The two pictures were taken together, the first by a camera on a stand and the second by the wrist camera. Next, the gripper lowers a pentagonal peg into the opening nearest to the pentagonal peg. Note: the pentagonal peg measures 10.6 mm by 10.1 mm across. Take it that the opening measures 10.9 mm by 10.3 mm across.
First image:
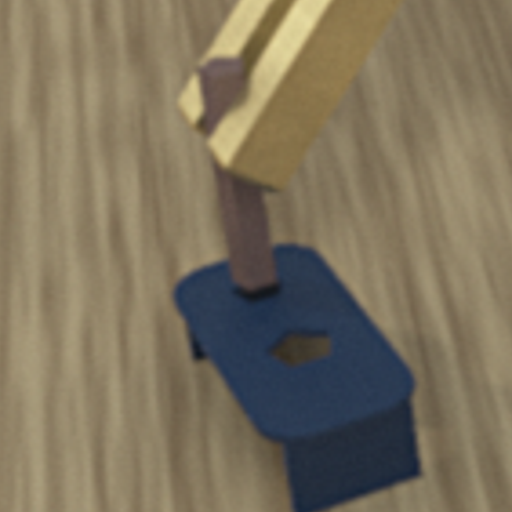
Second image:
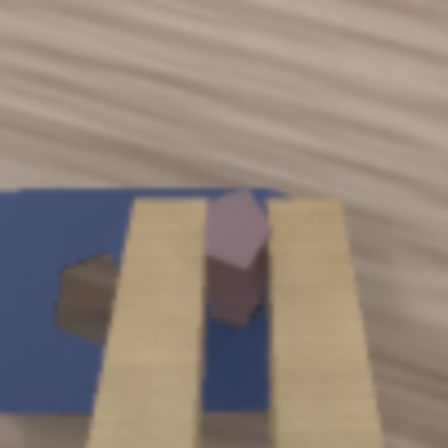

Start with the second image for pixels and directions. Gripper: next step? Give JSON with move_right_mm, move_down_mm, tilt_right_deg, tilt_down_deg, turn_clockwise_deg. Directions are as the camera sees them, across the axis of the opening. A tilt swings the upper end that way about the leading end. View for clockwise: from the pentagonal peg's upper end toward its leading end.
{"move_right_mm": -0.1, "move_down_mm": 0.1, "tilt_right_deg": 0, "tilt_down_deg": 0, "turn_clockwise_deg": 0}
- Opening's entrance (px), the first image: (258, 288)
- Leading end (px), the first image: (256, 276)
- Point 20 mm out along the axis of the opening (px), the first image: (246, 213)
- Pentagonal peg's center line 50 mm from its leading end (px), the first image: (224, 84)
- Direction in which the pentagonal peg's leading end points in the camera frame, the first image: [0.10, 0.89, 0.45]
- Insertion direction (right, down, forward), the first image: [0.10, 0.89, 0.45]
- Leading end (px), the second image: (234, 292)
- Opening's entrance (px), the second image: (234, 295)
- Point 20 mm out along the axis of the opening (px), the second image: (234, 276)
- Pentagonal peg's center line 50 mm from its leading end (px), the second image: (235, 234)
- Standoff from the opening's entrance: 3.2 mm
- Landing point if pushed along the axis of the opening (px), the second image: (234, 295)
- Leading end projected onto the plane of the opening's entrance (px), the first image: (258, 288)
